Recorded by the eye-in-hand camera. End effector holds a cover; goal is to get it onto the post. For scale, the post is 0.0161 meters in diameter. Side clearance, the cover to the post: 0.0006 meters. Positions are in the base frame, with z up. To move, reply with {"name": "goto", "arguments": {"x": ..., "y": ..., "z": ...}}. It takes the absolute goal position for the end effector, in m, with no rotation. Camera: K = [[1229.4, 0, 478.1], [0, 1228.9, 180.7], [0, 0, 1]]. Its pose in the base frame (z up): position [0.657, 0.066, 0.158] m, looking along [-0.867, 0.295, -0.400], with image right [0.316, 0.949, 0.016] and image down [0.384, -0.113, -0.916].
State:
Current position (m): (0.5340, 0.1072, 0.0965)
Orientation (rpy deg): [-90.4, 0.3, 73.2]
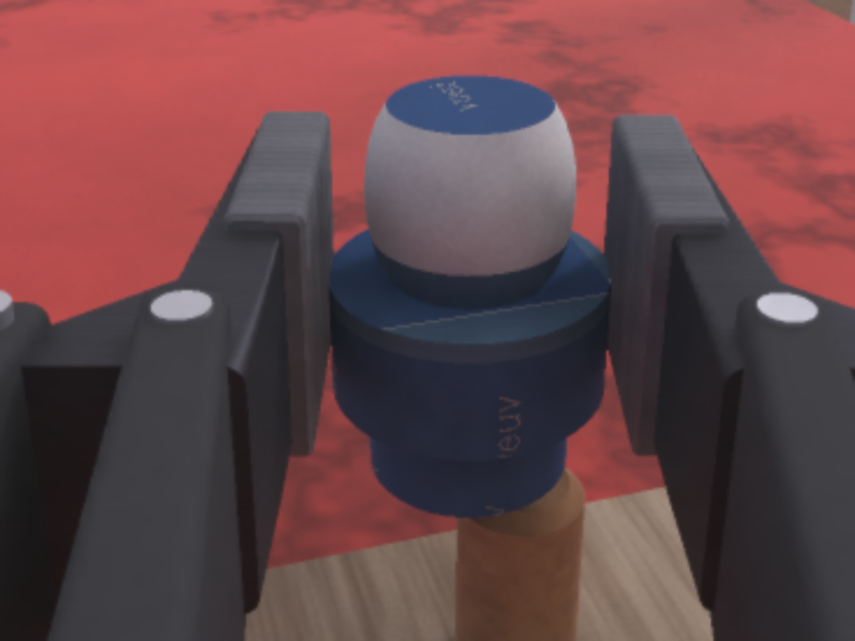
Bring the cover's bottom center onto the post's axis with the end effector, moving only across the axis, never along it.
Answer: {"name": "goto", "arguments": {"x": 0.5359, "y": 0.1136, "z": 0.0965}}
